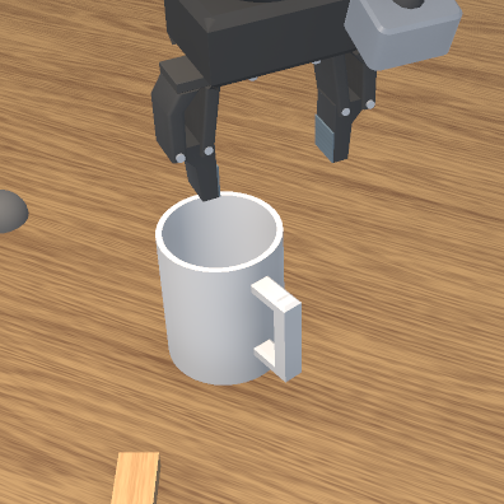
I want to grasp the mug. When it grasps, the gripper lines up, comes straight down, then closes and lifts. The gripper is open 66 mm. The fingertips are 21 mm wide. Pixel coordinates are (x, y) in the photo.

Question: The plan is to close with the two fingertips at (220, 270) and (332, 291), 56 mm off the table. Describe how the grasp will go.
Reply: It's held firmly, and lifts cleanly.
